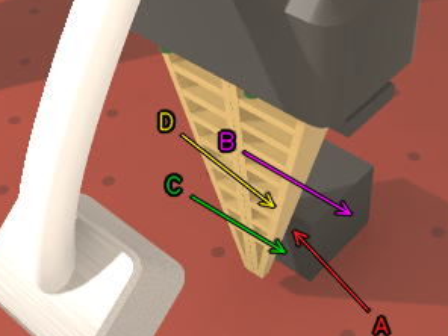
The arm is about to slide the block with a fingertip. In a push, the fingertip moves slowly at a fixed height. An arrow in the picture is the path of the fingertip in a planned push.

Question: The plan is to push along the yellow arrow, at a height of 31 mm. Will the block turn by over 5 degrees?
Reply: Yes
